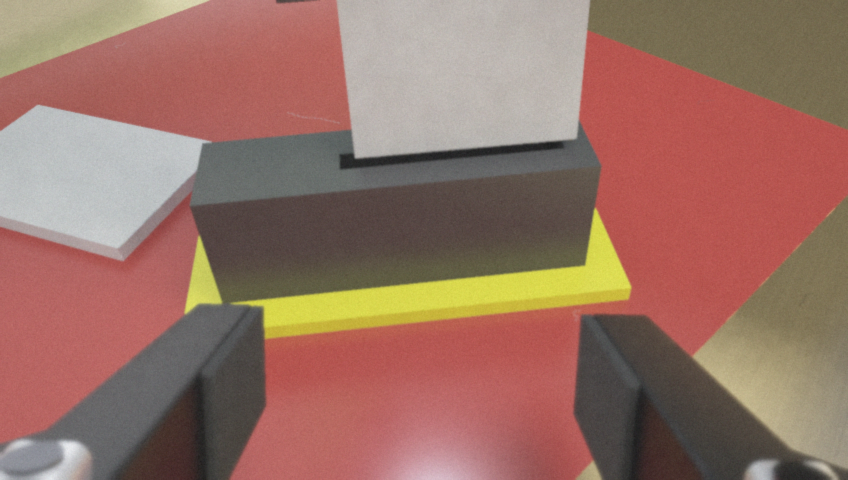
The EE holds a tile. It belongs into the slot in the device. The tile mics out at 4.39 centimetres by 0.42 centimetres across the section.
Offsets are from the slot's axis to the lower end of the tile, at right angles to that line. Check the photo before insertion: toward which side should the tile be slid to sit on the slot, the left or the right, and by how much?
The left, 2.8 mm
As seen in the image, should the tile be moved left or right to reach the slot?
Left
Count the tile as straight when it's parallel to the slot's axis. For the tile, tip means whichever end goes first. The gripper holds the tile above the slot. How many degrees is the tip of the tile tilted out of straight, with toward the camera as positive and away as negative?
+5.2°
